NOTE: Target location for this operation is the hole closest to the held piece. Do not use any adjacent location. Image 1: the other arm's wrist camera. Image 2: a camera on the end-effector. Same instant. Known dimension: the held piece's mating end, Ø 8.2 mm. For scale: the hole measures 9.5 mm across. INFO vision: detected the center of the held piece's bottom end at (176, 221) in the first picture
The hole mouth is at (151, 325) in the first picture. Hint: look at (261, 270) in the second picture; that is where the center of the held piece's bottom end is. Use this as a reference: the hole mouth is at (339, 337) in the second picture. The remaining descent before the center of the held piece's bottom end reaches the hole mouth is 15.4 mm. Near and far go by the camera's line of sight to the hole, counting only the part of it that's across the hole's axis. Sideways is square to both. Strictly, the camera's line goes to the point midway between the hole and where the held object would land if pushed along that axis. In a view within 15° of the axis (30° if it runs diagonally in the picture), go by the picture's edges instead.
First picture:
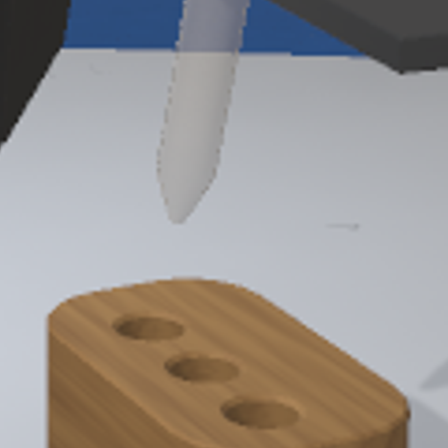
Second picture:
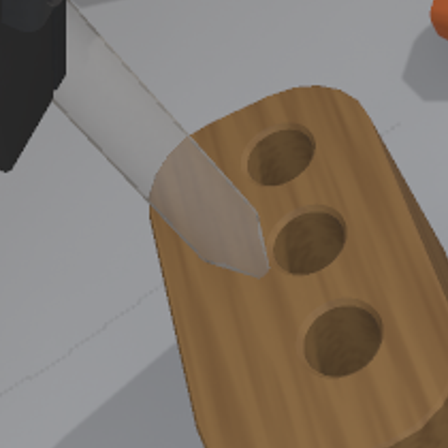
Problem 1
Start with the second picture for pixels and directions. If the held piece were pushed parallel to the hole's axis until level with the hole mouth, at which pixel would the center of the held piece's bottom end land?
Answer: (311, 342)

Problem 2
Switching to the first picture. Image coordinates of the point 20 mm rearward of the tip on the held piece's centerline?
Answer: (201, 85)

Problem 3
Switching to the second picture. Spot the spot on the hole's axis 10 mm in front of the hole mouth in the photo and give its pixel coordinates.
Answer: (307, 291)

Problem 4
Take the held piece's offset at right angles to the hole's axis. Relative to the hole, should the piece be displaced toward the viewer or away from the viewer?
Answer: Toward the viewer

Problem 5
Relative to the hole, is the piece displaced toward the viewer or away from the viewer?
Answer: Away from the viewer

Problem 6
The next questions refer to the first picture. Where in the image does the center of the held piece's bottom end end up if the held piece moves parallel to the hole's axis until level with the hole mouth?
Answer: (175, 324)

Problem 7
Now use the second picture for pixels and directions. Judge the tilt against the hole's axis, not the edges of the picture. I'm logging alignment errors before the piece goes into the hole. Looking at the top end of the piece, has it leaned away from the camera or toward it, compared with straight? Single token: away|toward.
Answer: away

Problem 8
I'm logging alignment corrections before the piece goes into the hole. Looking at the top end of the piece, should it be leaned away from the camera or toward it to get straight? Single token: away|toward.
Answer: toward

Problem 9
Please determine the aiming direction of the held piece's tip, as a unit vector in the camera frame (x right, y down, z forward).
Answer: [0.59, 0.66, 0.47]

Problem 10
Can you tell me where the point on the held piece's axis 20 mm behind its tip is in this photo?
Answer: (164, 164)
